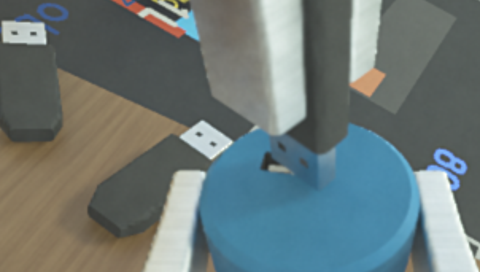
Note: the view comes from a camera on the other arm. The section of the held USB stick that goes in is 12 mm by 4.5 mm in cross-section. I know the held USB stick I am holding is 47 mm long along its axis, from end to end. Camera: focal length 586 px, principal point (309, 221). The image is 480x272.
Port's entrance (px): (295, 164)
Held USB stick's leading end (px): (303, 167)
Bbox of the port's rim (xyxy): [259, 151, 330, 177]
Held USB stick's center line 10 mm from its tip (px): (300, 130)
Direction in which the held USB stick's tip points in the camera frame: [0.03, 0.55, 0.83]
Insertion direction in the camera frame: [0.02, 0.62, 0.78]
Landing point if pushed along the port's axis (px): (303, 172)
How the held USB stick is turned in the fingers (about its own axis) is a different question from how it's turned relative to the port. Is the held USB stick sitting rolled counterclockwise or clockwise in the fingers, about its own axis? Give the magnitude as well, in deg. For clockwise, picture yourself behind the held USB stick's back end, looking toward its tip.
0°
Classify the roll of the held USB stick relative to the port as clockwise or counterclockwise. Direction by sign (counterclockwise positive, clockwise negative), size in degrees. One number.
-34
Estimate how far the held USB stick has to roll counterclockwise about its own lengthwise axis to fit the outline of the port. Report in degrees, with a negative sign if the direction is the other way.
34
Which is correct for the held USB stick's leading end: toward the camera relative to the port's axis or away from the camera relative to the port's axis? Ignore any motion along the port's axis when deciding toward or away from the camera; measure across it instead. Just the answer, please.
Toward
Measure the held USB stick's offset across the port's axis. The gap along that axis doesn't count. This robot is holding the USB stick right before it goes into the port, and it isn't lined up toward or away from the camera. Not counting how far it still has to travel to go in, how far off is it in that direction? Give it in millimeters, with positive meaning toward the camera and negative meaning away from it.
+2.1 mm
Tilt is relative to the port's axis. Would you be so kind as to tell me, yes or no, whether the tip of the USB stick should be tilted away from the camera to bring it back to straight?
No
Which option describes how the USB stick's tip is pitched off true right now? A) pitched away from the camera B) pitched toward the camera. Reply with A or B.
A
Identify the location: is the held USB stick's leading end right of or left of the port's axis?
Right
